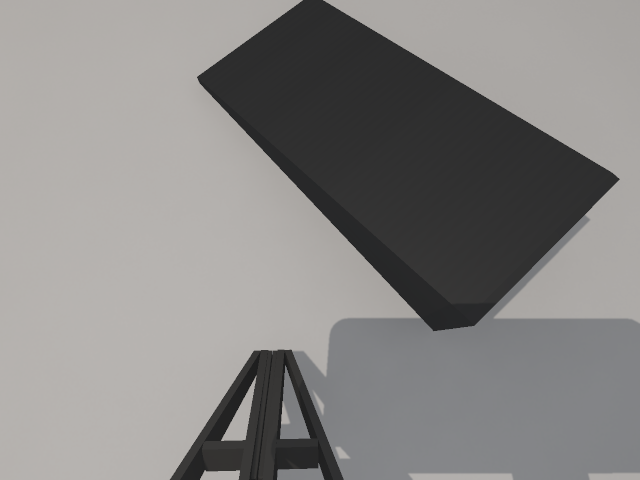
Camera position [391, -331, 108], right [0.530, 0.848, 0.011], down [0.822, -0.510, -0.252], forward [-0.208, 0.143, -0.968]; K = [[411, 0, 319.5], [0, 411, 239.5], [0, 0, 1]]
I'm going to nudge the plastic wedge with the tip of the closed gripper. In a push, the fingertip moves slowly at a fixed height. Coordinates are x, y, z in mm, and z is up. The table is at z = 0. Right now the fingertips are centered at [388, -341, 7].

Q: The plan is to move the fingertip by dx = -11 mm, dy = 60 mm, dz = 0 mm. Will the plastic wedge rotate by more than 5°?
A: Yes.

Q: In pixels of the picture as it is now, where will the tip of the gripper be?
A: [447, 195]

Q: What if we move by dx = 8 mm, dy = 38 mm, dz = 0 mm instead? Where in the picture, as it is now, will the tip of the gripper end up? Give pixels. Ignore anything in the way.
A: [423, 302]
